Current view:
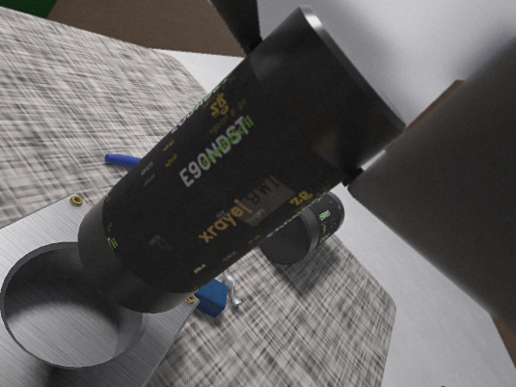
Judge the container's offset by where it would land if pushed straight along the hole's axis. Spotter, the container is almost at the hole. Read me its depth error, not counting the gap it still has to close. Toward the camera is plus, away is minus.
-1.7 mm

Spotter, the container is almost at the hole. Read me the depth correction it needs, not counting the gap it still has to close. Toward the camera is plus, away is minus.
+1.7 mm

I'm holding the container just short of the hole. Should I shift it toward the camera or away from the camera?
I should shift it toward the camera.

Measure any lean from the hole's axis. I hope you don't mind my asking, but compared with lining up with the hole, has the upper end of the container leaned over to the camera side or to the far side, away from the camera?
Camera side

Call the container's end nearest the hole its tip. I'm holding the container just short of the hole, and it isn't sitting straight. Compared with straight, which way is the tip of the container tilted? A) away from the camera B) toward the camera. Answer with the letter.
A

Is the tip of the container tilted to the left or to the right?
The tip is tilted to the left.

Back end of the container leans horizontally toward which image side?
Right

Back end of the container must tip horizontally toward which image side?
Left

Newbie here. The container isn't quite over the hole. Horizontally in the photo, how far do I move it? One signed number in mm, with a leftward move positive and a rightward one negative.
+4.8 mm
